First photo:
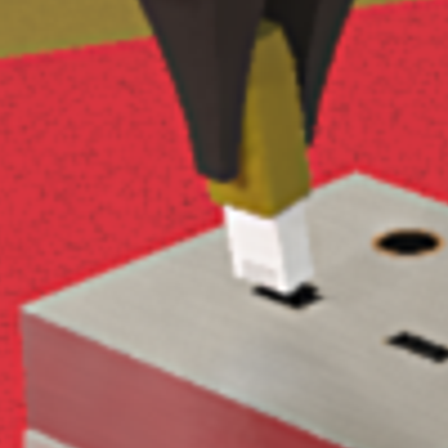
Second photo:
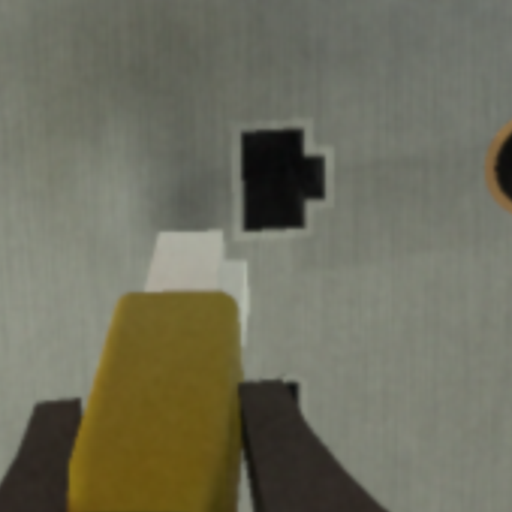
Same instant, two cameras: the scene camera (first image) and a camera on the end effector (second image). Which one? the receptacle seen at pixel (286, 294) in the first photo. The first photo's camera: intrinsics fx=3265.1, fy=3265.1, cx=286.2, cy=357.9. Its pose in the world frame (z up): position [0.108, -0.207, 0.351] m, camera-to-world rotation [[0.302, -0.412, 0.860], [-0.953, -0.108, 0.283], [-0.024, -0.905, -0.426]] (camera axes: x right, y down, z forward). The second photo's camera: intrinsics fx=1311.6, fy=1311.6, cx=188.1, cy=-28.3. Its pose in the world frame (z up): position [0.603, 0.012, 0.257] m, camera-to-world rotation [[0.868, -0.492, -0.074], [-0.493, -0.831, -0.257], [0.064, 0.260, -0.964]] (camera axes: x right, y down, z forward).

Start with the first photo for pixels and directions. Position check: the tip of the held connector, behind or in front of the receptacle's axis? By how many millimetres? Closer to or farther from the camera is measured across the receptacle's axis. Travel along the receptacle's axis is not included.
in front, 11.6 mm
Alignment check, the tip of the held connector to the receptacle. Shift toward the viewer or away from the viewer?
away
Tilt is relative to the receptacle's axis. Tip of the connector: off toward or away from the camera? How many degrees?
Away, 6°
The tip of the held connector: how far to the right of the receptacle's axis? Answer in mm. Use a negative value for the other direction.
-1.9
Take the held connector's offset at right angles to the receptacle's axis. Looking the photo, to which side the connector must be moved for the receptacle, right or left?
Right
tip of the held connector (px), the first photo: (274, 276)
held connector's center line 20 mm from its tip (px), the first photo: (257, 170)
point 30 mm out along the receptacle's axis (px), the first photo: (282, 129)
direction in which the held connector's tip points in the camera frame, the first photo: [0.14, 0.85, 0.51]
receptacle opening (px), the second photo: (273, 180)
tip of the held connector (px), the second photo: (194, 281)
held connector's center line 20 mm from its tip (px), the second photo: (175, 389)
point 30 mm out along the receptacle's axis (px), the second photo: (316, 321)
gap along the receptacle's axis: 8.6 mm
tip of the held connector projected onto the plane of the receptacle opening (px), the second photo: (189, 243)
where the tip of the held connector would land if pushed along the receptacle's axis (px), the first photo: (276, 323)
